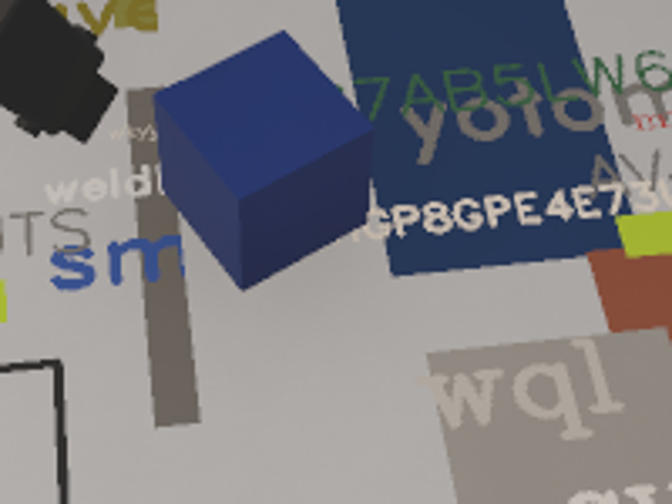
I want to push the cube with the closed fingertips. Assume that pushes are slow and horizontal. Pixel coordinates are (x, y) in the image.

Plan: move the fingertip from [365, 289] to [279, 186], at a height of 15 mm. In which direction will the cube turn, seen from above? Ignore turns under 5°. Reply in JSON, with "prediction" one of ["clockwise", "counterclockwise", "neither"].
{"prediction": "neither"}
